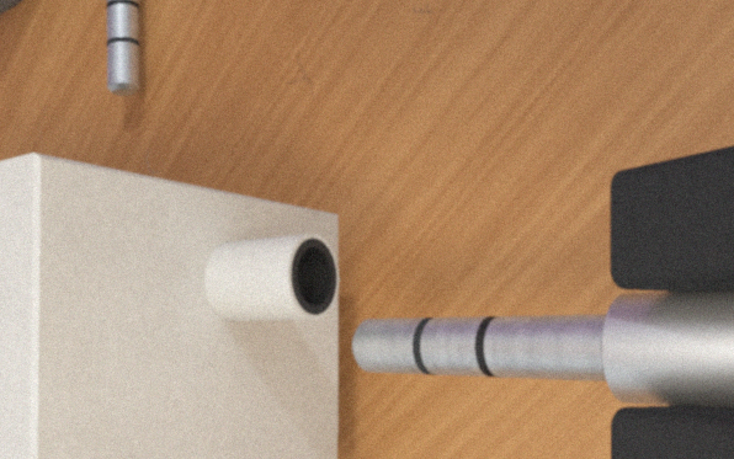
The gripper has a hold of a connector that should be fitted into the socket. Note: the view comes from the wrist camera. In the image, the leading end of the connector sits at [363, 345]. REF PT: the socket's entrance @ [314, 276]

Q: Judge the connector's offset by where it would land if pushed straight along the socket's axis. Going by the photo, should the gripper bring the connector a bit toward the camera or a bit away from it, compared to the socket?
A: A bit toward the camera, 7.8 mm.
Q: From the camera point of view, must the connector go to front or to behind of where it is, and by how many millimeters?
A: To front, 7.8 mm
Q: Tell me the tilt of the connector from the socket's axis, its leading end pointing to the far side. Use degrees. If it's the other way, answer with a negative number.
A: 5.2
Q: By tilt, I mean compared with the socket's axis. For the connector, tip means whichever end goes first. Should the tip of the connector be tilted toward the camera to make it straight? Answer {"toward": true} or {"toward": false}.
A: {"toward": true}
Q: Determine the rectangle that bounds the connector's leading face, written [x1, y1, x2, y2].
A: [352, 327, 375, 363]
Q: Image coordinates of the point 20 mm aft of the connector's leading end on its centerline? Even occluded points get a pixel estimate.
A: [523, 347]
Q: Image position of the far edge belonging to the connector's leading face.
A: [375, 344]
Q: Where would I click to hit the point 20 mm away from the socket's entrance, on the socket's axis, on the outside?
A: [483, 266]
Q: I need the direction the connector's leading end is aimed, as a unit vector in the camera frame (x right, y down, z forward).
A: [-0.66, 0.01, 0.75]
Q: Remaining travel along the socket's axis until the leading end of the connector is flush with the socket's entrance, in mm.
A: 1.3 mm
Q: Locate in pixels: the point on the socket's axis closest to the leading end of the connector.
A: [324, 276]
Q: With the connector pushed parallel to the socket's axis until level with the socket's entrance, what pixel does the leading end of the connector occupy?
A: [354, 345]
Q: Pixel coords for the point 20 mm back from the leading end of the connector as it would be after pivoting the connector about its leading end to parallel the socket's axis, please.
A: [531, 346]
